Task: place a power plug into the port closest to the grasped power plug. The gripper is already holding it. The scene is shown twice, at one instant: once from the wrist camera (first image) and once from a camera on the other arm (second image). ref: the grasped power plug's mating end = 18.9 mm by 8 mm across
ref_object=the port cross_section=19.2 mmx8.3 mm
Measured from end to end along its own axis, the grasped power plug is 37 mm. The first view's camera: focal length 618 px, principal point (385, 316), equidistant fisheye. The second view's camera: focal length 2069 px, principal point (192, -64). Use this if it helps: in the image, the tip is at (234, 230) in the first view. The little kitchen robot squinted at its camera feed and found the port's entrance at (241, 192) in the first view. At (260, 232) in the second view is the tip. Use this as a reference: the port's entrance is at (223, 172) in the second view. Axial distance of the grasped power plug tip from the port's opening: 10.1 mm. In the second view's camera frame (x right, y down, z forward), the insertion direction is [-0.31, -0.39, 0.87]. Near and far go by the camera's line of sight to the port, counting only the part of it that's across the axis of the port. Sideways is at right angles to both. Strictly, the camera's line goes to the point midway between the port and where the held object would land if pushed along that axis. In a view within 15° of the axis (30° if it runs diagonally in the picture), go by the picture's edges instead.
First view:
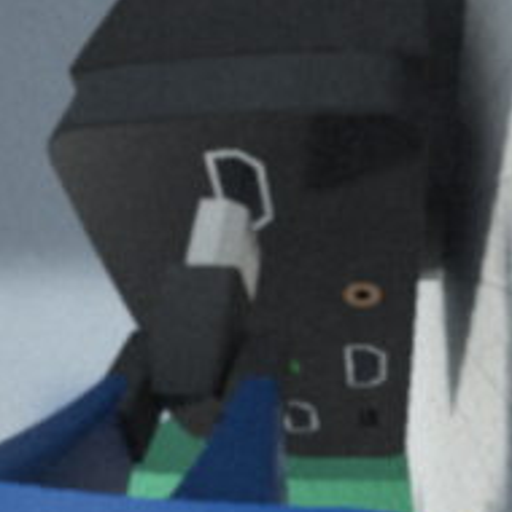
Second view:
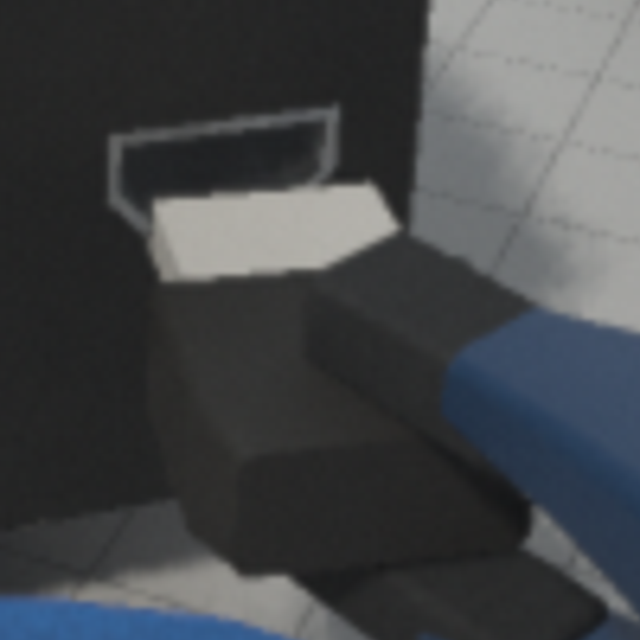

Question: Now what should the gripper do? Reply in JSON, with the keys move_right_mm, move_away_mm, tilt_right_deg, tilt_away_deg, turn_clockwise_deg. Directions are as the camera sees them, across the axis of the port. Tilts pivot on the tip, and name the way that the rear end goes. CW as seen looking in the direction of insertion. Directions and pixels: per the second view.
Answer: {"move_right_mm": 0.1, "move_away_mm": 0.0, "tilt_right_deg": 5, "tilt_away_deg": 5, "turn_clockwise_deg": 0}
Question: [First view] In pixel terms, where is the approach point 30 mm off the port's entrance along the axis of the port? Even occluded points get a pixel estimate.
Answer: (215, 317)
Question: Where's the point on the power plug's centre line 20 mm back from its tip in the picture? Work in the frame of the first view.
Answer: (216, 325)
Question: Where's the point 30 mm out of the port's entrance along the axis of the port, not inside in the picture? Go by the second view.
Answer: (351, 364)
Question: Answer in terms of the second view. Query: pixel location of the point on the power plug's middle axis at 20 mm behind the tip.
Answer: (323, 364)
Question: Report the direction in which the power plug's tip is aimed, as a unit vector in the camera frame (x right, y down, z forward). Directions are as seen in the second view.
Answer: [-0.21, -0.37, 0.90]
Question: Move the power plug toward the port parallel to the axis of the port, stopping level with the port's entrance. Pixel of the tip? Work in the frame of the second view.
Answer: (221, 173)
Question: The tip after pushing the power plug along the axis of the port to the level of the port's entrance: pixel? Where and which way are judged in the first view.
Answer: (242, 192)
